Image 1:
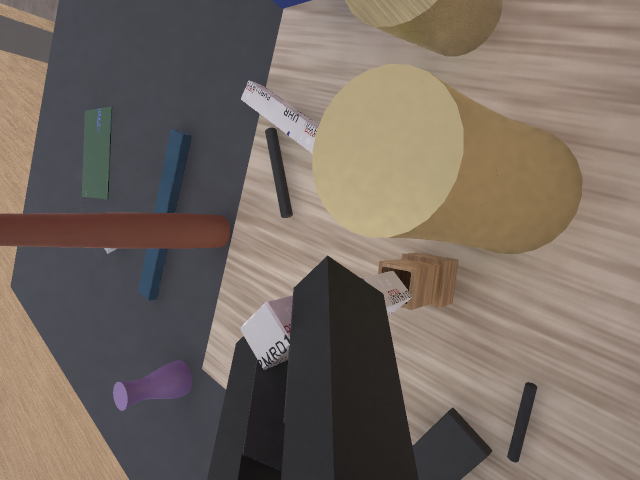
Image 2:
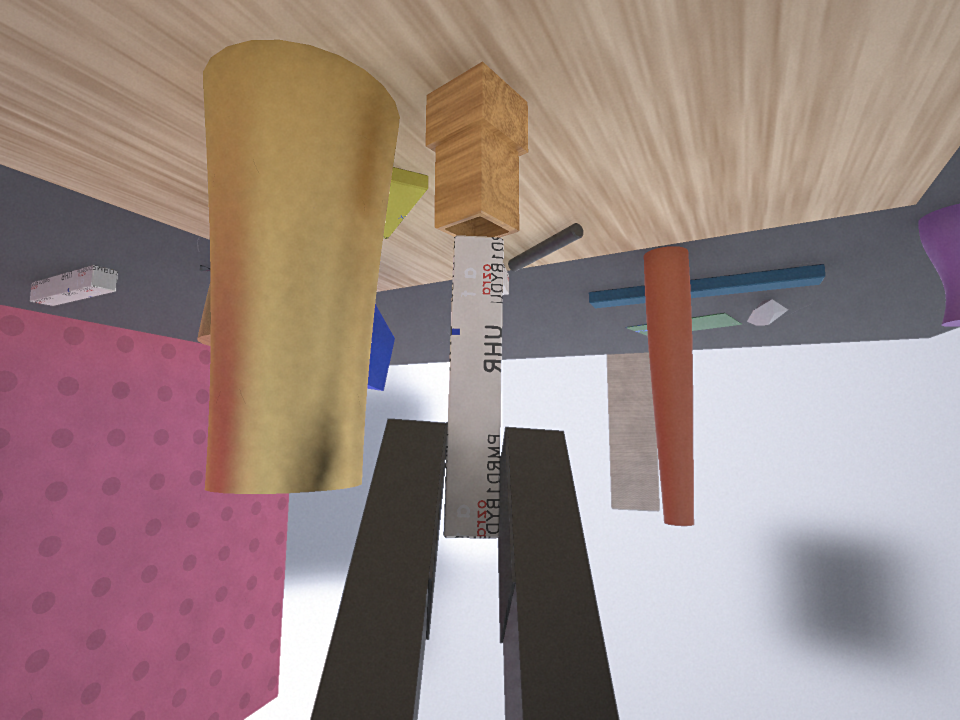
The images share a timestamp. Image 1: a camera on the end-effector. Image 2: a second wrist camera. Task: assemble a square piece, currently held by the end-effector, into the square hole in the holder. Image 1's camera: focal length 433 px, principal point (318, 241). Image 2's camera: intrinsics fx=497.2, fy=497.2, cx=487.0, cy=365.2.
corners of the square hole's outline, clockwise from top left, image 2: (443, 228), (480, 215), (510, 231), (474, 243)
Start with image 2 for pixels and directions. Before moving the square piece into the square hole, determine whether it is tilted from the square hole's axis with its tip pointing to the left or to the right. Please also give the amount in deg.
1° right
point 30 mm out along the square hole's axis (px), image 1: (354, 292)
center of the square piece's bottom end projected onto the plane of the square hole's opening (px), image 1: (398, 291)
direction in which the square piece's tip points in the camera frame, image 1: [0.57, -0.05, 0.82]
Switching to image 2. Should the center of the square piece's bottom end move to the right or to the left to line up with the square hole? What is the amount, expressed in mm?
0 mm
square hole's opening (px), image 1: (394, 285)
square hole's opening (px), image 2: (477, 230)
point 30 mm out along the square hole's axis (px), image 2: (476, 335)
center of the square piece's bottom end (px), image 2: (477, 246)
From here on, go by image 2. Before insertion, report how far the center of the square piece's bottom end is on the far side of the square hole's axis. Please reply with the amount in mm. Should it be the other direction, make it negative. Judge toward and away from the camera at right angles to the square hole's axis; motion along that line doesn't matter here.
-3
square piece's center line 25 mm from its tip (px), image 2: (475, 334)
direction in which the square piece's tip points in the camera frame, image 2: [0.02, -0.98, 0.20]
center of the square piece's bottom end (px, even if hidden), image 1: (391, 292)
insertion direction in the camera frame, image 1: [0.62, -0.01, 0.79]
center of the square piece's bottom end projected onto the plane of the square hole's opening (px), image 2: (477, 226)
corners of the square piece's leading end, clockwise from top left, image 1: (372, 289), (393, 271), (411, 296), (390, 313)
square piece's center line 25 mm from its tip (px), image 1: (361, 303)
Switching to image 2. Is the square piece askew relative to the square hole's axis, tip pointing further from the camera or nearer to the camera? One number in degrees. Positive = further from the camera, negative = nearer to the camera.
+4
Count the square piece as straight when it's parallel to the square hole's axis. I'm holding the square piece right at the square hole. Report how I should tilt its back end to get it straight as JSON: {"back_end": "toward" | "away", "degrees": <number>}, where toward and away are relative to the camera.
{"back_end": "away", "degrees": 4}
